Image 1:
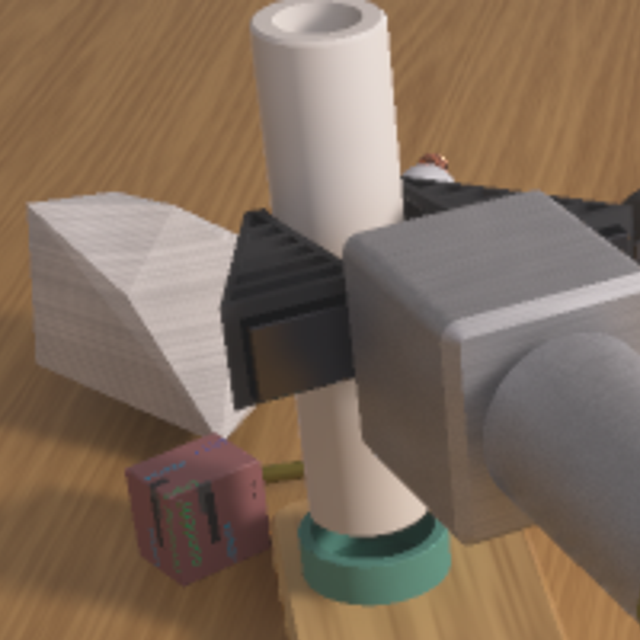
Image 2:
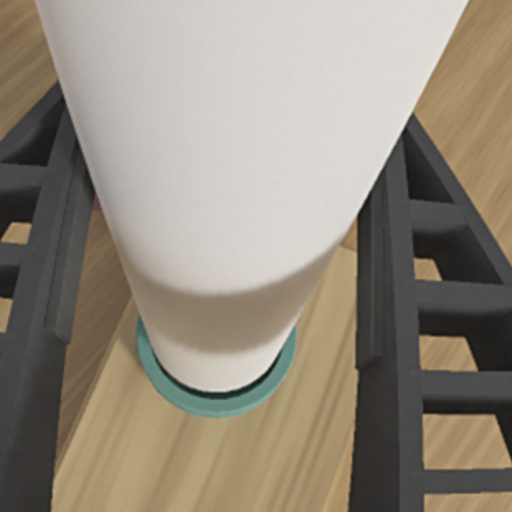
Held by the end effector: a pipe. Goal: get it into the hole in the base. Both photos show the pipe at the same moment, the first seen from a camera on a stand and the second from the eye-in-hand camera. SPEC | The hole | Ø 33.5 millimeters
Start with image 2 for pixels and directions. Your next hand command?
It's lined up and straight, so push it straight in.
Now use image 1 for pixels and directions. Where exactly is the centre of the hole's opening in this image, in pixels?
(373, 525)
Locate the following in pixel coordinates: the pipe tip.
(369, 504)
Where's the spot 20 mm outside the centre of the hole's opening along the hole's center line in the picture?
(366, 460)
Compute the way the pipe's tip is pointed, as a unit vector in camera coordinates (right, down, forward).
[0.00, 0.78, 0.62]
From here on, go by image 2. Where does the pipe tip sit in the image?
(216, 325)
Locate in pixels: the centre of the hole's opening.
(216, 332)
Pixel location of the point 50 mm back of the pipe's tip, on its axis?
(222, 252)
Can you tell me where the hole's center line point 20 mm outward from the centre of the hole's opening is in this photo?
(218, 312)
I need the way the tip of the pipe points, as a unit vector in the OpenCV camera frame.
[-0.05, 0.39, 0.92]
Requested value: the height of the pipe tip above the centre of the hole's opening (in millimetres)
7 mm
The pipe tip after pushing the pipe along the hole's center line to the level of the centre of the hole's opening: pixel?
(215, 331)
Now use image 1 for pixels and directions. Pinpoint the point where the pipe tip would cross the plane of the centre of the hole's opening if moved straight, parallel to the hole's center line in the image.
(371, 525)
